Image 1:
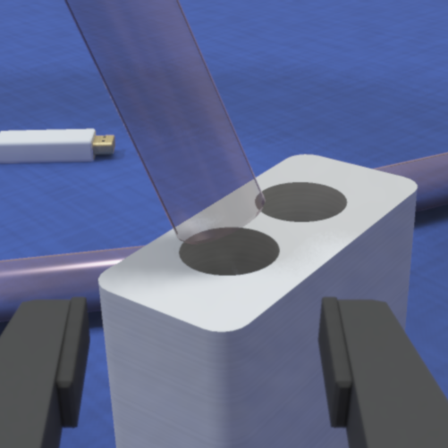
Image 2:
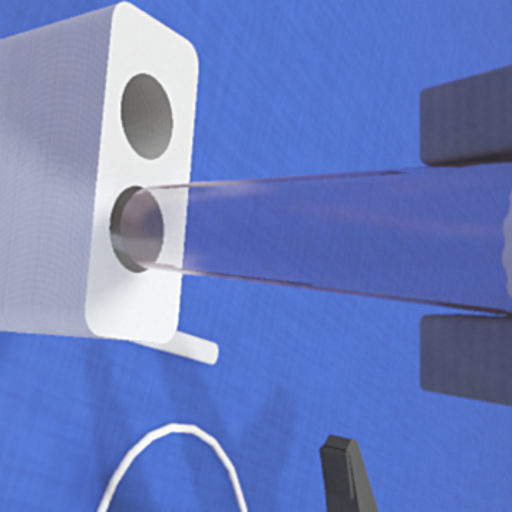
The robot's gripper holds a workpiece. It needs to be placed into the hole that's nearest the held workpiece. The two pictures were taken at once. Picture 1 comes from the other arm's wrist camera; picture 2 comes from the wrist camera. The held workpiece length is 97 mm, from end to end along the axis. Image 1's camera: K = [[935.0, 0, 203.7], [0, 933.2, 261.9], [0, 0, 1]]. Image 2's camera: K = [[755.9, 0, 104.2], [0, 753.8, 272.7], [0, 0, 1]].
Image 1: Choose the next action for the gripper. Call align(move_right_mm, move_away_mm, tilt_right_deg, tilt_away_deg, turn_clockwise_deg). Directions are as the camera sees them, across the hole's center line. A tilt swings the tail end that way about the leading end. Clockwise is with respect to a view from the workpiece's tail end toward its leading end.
align(1.1, -0.7, 22, -8, 0)
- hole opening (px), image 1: (229, 250)
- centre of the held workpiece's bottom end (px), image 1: (222, 222)
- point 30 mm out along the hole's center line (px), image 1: (225, 102)
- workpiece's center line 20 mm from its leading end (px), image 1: (179, 127)
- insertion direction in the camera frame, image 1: [0.04, 0.87, 0.49]
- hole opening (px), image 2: (137, 229)
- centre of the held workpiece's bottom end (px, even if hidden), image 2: (155, 227)
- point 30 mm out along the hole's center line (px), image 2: (257, 223)
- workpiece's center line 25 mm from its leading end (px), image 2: (222, 229)
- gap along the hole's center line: 5.8 mm
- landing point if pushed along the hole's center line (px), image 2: (134, 228)
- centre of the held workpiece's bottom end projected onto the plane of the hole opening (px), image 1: (223, 248)
